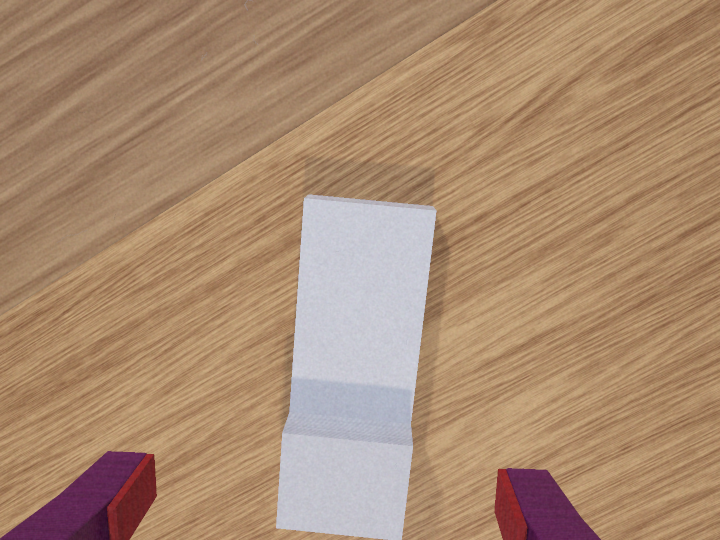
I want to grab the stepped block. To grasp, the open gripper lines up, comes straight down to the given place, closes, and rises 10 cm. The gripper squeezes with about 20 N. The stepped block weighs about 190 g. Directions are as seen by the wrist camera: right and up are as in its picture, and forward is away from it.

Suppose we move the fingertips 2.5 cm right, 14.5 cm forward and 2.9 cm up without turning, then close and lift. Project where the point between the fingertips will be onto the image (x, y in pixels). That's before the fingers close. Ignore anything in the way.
(397, 306)

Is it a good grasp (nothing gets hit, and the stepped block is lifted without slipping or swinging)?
No

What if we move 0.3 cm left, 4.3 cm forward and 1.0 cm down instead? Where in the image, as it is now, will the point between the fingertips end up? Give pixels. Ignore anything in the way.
(323, 462)

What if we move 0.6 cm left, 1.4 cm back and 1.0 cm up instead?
(286, 458)
